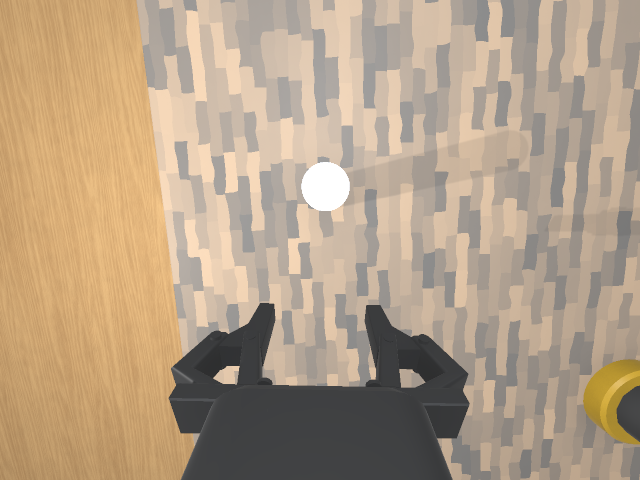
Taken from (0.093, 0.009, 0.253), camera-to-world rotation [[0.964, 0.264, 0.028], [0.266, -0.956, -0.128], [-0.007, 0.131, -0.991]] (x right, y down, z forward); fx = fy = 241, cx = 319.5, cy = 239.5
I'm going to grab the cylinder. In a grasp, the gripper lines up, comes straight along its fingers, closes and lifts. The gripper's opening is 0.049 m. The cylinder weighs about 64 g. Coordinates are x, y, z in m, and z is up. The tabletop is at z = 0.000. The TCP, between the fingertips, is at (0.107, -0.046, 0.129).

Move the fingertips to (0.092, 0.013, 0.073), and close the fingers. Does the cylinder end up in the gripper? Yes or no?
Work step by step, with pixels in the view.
Open fingertips: (288, 201) and (355, 202)
Their height above the table: 0.073 m
Way in: clear.
The fingers overlap it by 0.021 m from their tips.
Width at the pads: 0.029 m
Once gripped, the pads press on it about 20° from head-on.
Weight: about 64 g
Center of mass: (324, 191)
The pads can hold that.
Answer: Yes

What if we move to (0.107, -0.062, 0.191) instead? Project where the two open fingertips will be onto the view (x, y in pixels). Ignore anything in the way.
(221, 452) and (387, 455)

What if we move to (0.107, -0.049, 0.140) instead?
(268, 327) and (367, 329)
